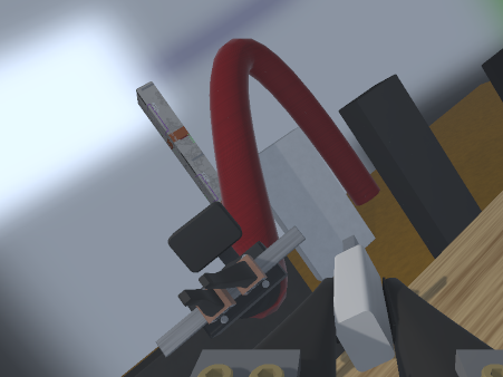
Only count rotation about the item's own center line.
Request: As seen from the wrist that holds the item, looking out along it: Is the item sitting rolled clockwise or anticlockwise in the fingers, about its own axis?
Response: anticlockwise
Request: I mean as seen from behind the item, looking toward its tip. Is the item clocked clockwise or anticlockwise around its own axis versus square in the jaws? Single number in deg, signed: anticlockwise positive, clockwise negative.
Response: 28
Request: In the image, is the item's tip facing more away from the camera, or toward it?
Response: away
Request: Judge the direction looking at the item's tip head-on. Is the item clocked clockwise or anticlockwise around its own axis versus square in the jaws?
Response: clockwise
